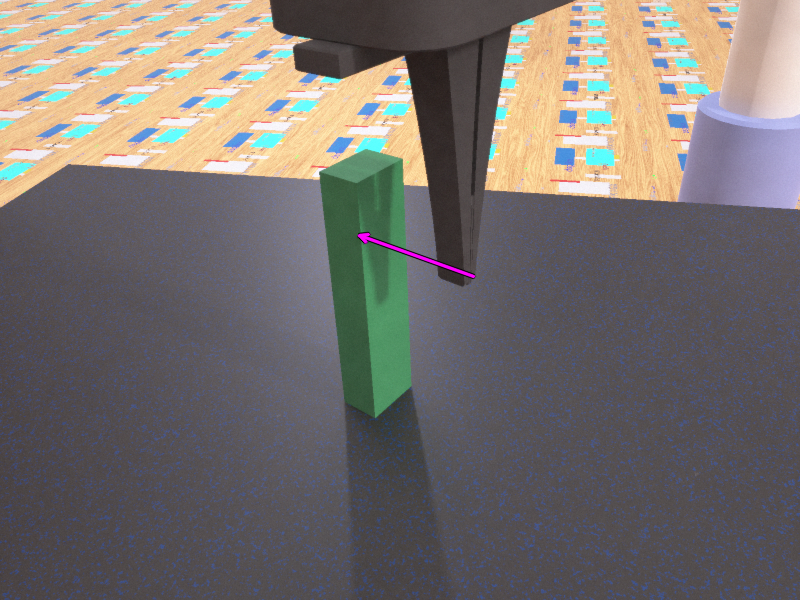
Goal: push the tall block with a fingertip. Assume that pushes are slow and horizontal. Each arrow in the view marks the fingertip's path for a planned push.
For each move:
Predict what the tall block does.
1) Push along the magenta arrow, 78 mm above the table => It starts to tip over.
